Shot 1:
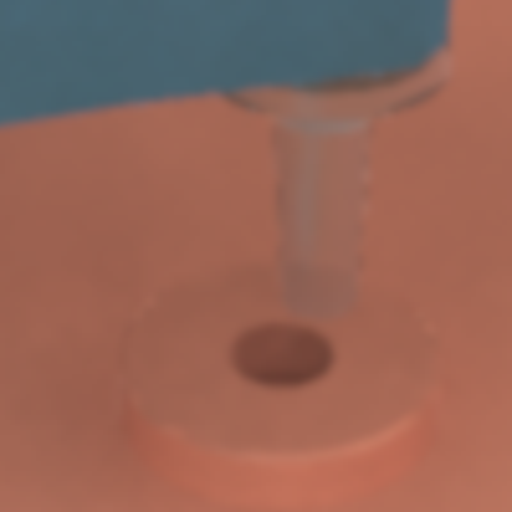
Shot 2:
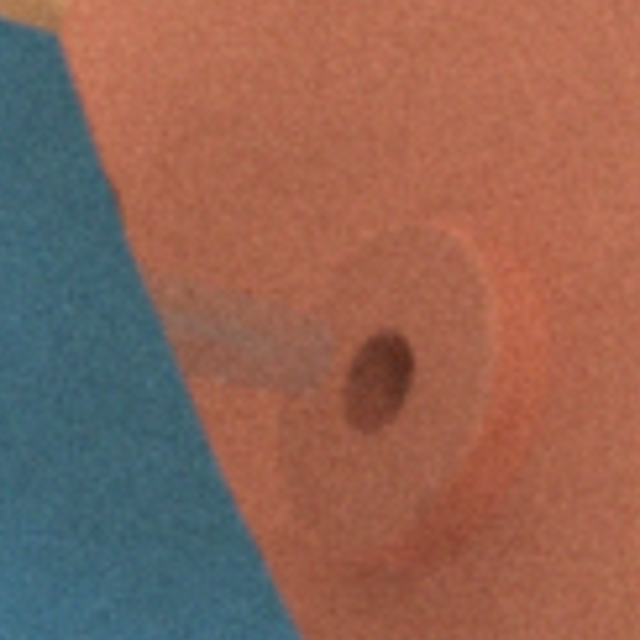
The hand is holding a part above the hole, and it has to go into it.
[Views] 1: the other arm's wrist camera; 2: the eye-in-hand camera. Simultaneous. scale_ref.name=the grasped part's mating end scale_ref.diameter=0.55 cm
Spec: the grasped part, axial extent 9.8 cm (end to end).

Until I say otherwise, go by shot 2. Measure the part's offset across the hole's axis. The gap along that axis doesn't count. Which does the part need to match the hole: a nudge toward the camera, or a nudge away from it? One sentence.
It needs a nudge toward the camera.
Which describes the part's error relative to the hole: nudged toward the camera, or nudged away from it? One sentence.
It's nudged away from the camera.
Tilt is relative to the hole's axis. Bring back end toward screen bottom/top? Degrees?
Toward screen top, 4°
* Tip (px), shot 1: (319, 299)
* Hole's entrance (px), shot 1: (281, 354)
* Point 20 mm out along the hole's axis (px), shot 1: (287, 56)
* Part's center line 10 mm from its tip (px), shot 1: (321, 144)
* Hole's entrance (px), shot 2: (377, 383)
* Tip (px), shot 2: (312, 357)
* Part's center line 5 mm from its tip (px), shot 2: (231, 338)
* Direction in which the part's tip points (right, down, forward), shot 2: [0.92, 0.22, 0.31]
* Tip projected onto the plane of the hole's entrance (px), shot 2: (350, 369)
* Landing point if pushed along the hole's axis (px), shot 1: (318, 334)
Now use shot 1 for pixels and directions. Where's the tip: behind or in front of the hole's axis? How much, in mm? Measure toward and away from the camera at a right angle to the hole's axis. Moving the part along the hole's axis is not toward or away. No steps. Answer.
2.0 mm behind
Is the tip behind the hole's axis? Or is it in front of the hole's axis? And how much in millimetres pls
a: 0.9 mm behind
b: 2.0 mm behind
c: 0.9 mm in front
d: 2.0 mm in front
b
